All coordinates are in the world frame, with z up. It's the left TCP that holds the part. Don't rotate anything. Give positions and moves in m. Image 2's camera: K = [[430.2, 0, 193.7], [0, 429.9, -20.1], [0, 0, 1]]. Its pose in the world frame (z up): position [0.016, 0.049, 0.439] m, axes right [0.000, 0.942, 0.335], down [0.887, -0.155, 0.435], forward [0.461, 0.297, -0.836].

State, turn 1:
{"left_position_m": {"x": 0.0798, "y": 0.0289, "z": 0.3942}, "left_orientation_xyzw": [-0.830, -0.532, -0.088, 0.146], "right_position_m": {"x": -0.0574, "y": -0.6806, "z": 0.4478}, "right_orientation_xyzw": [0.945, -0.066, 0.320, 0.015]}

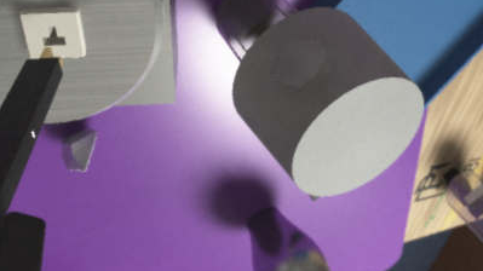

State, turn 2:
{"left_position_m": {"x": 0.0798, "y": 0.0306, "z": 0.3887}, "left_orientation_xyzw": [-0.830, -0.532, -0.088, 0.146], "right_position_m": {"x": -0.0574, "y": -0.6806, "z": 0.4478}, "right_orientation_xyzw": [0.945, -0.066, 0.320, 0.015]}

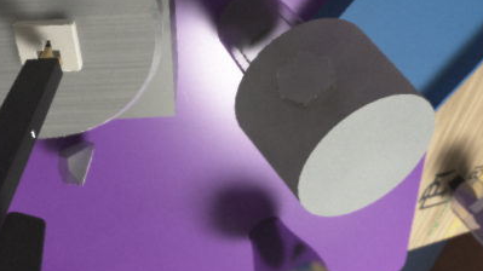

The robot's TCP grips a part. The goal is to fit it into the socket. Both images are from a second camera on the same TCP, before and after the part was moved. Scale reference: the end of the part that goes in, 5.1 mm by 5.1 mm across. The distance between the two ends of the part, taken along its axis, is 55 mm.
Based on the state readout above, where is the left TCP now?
{"x": 0.0798, "y": 0.0306, "z": 0.3887}

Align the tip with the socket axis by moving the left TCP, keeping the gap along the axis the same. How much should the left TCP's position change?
{"x": 0.0001, "y": -0.0014, "z": -0.0004}
